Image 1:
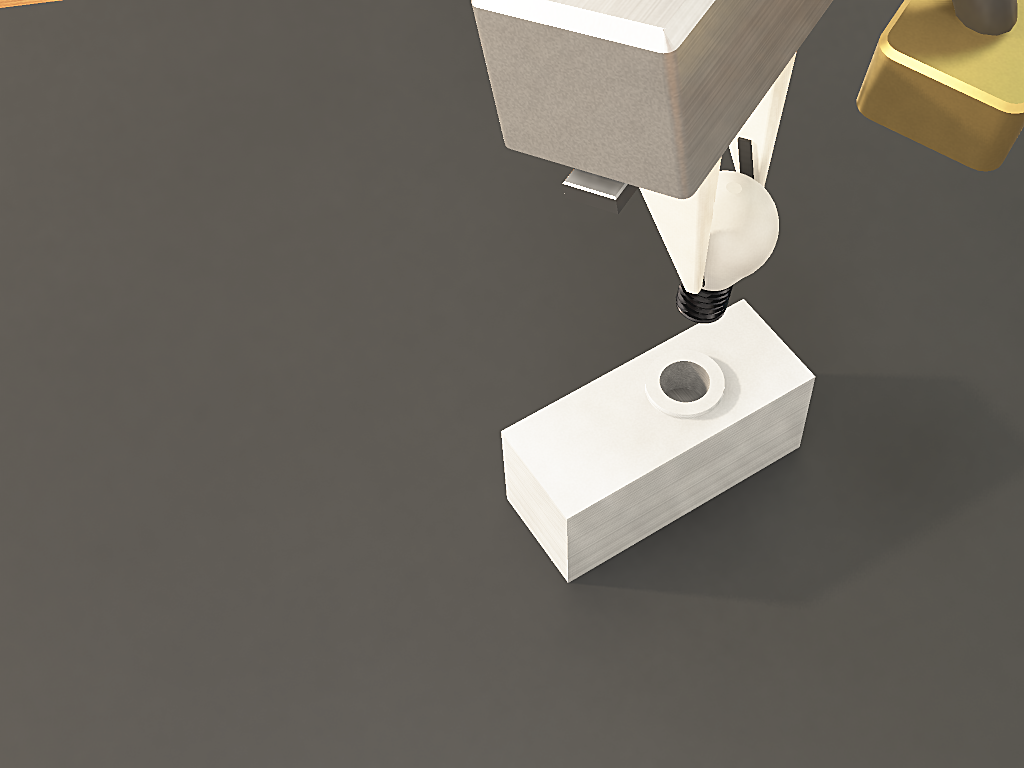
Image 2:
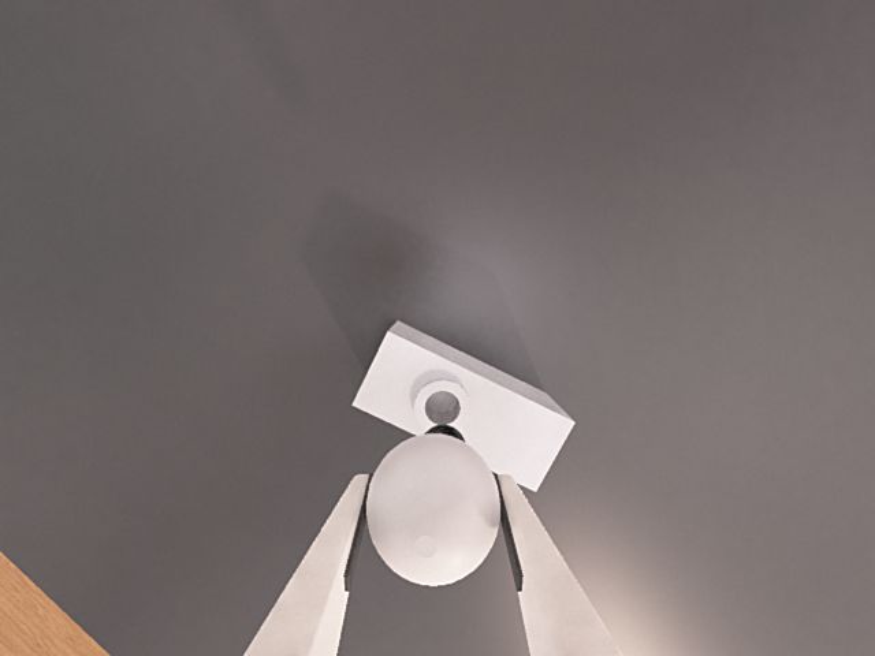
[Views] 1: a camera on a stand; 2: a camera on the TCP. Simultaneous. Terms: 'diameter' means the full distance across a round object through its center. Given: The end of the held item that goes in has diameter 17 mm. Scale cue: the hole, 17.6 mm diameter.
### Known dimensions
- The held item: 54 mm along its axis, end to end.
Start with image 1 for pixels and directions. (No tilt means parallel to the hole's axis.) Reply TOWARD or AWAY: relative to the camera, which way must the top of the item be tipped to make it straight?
TOWARD

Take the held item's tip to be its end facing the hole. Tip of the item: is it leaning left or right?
Left.

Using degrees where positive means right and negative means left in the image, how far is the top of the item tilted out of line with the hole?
7°

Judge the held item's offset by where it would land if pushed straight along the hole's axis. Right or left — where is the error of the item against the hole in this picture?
Right

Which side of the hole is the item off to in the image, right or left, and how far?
Right, 2.6 mm
